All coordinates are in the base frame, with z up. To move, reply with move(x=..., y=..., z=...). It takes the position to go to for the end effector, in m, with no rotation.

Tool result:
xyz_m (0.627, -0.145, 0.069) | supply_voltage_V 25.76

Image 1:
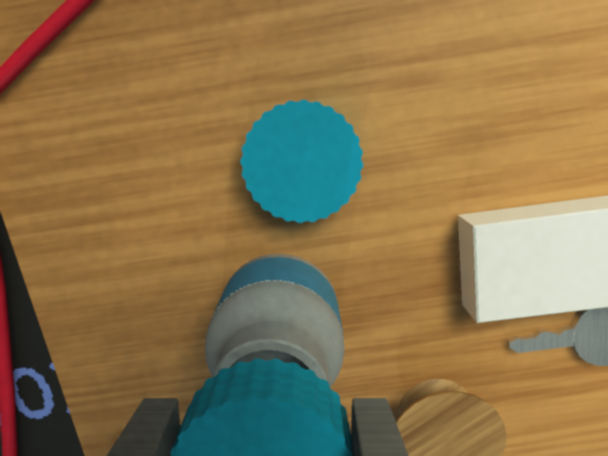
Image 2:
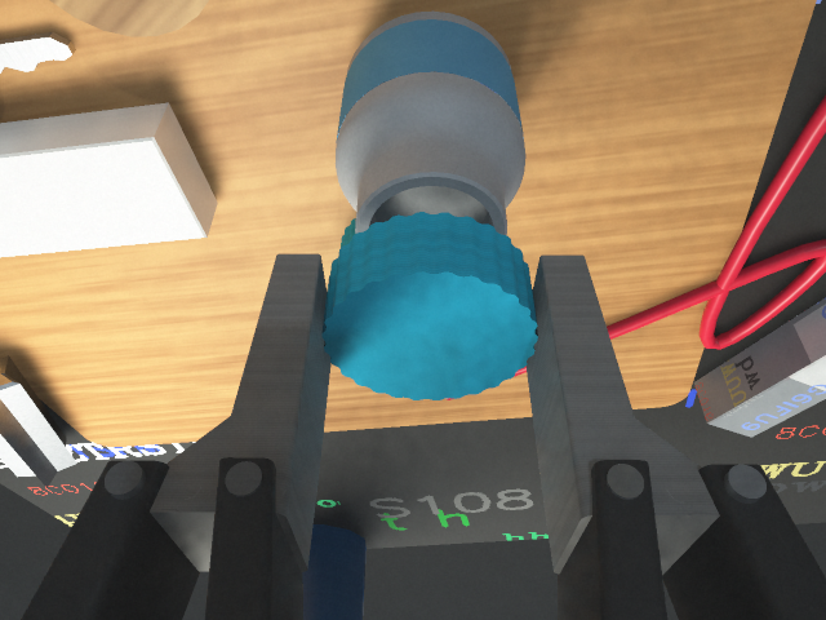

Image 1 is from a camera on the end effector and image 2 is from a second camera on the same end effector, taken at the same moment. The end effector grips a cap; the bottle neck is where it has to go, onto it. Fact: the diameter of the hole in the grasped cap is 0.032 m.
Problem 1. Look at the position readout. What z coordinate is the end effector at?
0.069 m
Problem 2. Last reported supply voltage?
25.76 V
